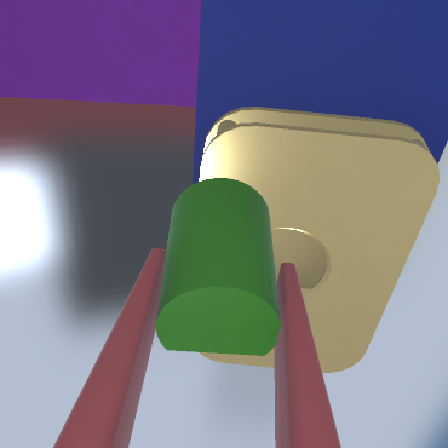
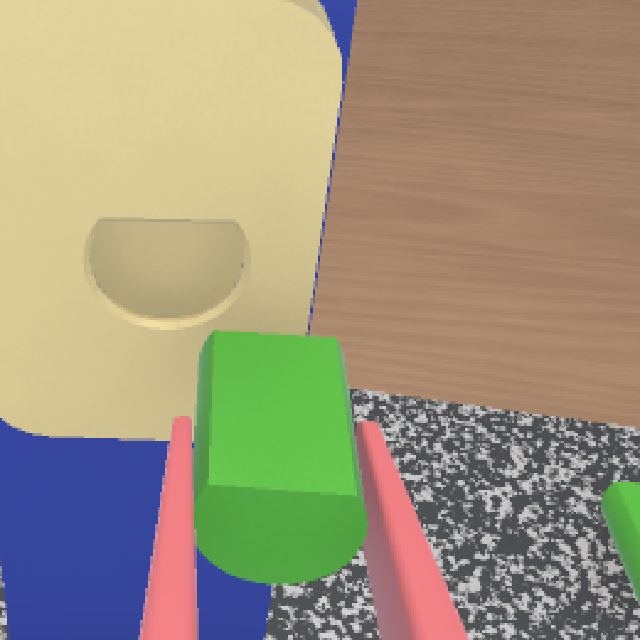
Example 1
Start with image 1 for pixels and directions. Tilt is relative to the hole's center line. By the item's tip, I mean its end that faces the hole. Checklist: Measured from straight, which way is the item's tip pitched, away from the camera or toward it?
The tip is pitched 2.4° toward the camera.
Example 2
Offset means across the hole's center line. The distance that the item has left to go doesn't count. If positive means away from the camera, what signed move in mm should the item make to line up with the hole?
+18 mm
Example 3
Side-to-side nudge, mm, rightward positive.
16 mm
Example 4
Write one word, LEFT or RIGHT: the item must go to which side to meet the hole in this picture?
RIGHT
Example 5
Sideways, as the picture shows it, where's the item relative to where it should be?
Too far left
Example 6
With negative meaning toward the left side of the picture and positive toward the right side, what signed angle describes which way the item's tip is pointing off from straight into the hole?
-2.8°
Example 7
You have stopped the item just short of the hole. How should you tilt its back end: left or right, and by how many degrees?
Left, 2.8°
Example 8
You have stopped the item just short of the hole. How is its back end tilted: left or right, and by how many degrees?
Right, 2.8°
